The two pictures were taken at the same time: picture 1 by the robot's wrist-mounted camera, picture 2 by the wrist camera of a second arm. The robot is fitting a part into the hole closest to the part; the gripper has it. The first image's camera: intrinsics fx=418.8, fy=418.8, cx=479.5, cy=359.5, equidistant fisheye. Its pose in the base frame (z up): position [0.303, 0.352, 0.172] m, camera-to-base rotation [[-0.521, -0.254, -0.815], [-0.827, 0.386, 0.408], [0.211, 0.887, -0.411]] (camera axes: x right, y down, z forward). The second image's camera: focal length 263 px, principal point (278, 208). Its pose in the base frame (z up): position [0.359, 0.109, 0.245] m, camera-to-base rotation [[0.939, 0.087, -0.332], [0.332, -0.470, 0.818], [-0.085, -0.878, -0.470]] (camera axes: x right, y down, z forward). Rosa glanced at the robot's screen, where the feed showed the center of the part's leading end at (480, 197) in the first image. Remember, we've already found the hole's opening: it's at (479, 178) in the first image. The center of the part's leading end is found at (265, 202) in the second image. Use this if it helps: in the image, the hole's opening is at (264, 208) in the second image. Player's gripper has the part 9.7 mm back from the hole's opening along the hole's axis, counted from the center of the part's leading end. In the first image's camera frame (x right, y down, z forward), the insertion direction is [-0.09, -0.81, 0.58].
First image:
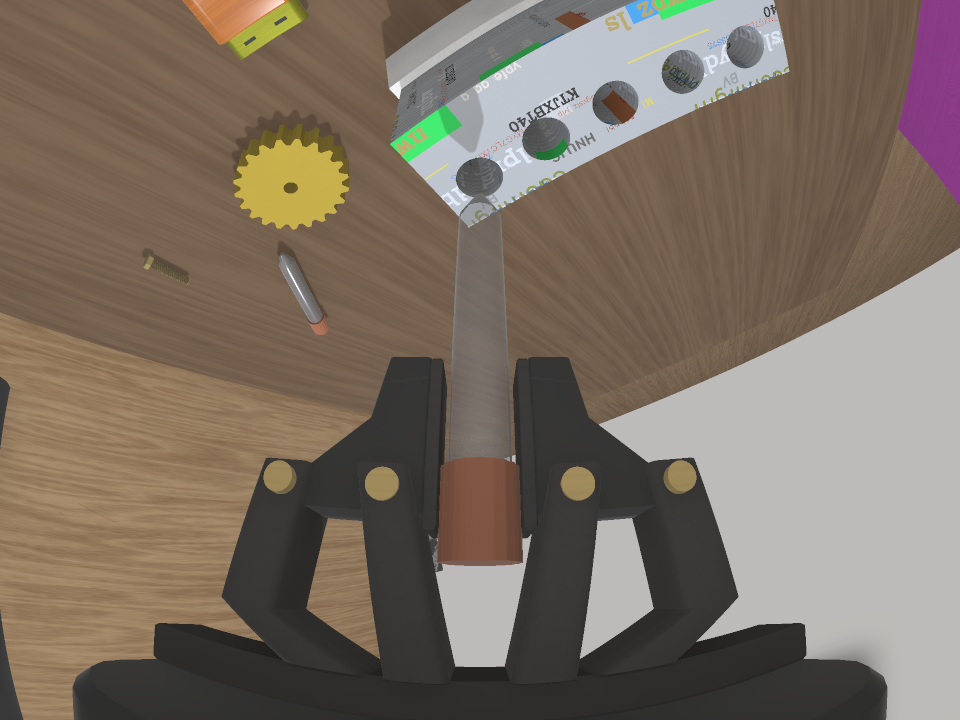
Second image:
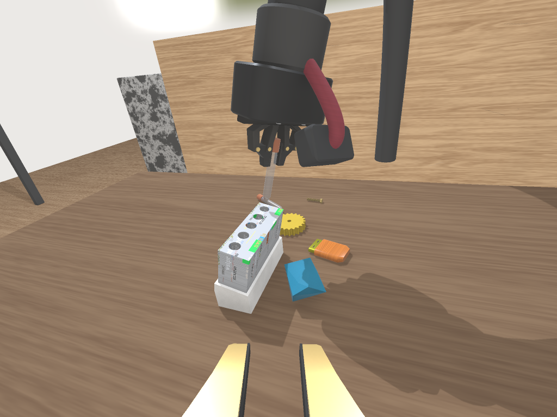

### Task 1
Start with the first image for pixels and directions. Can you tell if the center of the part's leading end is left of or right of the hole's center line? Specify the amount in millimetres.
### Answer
0.8 mm left

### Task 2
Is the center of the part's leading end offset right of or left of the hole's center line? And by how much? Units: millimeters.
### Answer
0.8 mm left
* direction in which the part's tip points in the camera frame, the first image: [0.00, -0.85, 0.53]
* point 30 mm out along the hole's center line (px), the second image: (266, 188)
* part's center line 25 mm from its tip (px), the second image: (268, 183)
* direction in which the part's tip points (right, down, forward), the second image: [-0.16, 0.89, 0.44]
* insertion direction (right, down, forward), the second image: [-0.12, 0.84, 0.53]
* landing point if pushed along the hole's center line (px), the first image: (476, 178)

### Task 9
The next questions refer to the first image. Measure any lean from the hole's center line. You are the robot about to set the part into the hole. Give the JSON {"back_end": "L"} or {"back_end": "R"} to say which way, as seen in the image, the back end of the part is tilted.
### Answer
{"back_end": "L"}

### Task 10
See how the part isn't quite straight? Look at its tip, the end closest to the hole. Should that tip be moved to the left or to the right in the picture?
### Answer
Left
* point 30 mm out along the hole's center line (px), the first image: (493, 249)

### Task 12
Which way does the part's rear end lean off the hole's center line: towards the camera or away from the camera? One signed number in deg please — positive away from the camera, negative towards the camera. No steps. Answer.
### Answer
3

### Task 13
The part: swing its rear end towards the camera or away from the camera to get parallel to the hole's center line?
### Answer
towards
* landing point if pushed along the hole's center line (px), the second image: (265, 208)
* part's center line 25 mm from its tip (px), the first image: (480, 269)

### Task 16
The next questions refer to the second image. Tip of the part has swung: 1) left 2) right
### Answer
1
